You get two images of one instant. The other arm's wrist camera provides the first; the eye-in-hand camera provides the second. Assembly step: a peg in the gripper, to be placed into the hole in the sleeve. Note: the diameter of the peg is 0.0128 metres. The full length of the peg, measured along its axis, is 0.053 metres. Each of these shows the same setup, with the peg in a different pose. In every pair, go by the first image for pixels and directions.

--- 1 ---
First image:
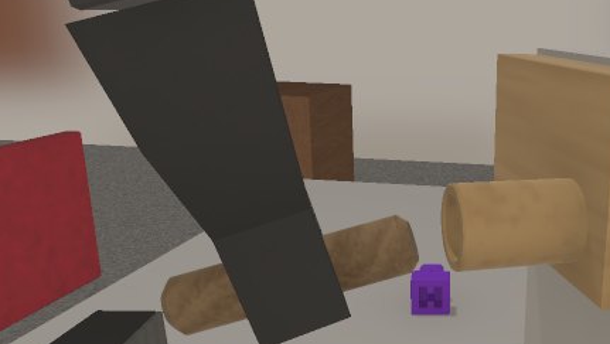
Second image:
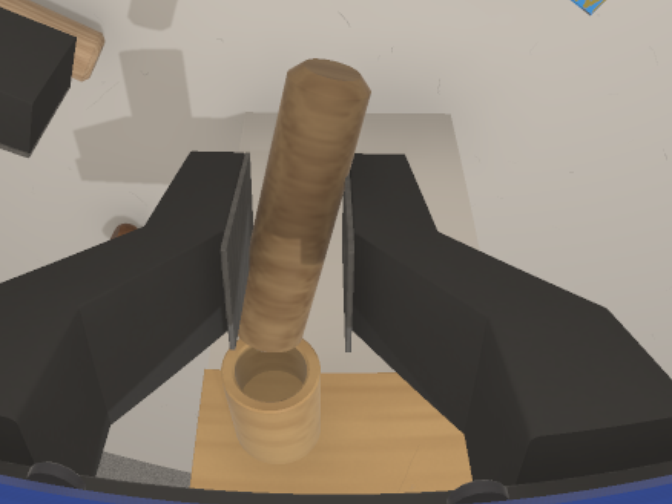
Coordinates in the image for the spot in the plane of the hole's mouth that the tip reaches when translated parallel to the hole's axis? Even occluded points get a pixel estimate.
(451, 238)

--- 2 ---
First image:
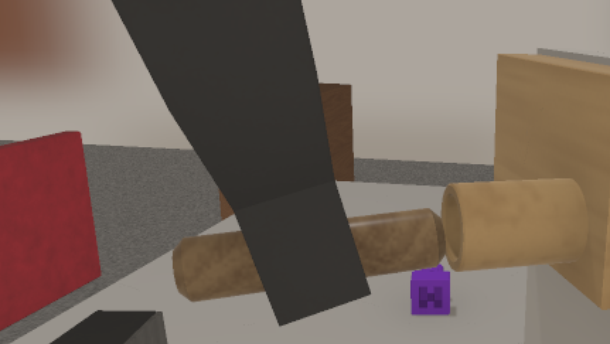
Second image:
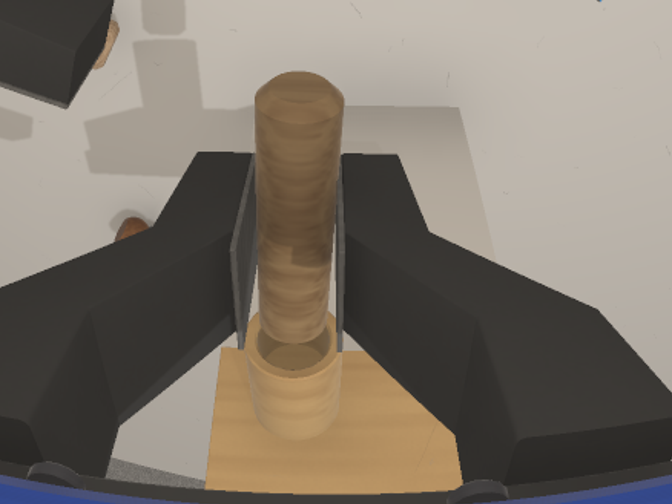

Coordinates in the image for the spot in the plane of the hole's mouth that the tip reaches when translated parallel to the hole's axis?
(451, 235)

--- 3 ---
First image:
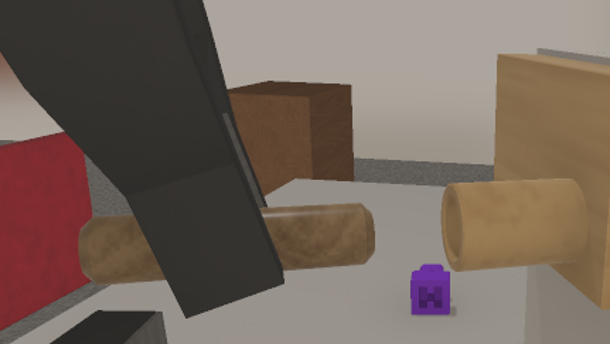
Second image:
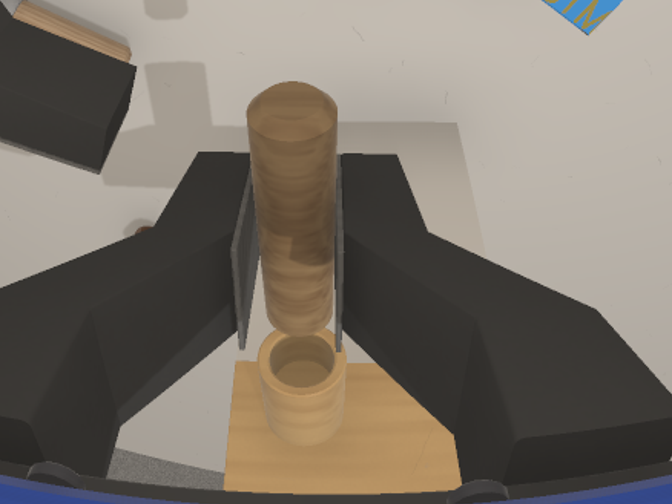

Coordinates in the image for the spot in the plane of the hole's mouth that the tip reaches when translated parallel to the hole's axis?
(451, 227)

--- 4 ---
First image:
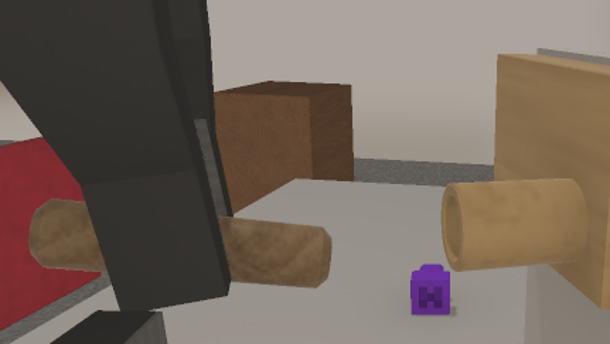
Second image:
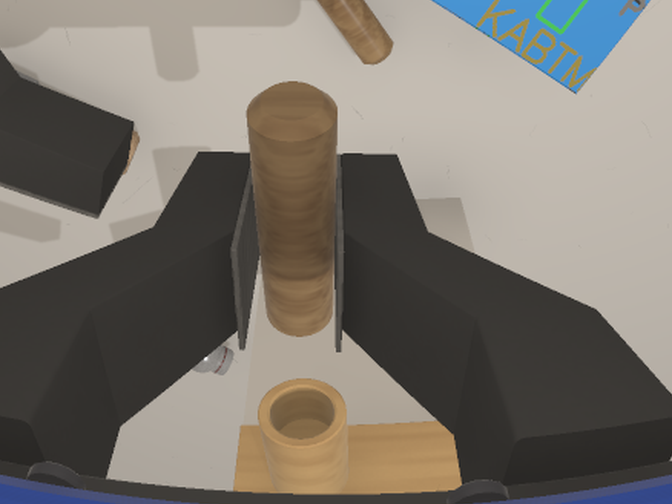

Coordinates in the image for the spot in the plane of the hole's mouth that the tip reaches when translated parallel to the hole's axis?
(449, 249)

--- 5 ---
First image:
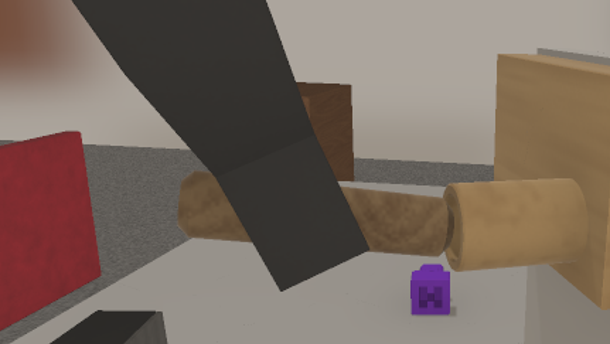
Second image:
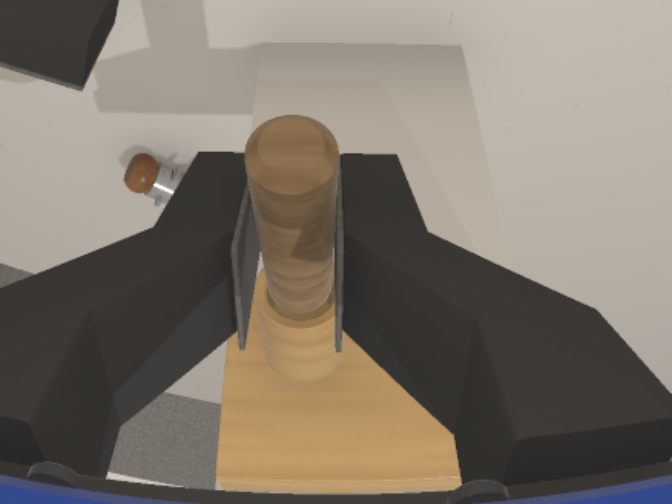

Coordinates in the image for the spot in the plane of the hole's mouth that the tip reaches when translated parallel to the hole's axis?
(451, 227)
